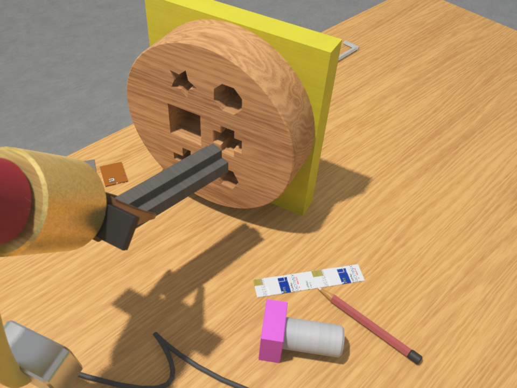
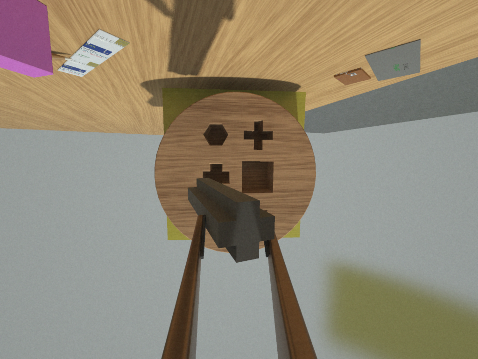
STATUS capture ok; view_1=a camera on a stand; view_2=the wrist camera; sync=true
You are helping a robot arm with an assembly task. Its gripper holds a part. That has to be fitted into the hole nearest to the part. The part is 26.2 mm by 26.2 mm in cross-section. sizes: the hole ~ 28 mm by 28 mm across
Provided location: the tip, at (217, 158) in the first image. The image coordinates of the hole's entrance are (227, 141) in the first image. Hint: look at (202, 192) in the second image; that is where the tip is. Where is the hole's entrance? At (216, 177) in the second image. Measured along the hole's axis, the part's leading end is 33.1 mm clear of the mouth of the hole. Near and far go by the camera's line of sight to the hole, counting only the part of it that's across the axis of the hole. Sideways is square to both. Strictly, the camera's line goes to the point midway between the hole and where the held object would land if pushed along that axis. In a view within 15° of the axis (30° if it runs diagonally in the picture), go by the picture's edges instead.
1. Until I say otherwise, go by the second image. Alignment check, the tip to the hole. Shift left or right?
Right

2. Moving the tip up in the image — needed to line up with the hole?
Yes

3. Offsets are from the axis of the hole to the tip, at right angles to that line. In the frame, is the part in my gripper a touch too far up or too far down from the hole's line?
down

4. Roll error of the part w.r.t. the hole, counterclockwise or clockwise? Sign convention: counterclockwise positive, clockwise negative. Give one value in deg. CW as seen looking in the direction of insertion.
0.0

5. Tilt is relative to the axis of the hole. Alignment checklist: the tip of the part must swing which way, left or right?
right

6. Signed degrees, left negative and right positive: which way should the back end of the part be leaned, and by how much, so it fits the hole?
-17.5°
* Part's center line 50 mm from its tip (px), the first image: (168, 187)
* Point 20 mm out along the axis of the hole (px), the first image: (215, 154)
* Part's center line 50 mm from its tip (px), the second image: (217, 205)
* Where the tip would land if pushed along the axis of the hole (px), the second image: (206, 187)
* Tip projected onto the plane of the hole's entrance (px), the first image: (237, 136)

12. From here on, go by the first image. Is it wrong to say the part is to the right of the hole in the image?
No

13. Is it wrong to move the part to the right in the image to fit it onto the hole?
Yes
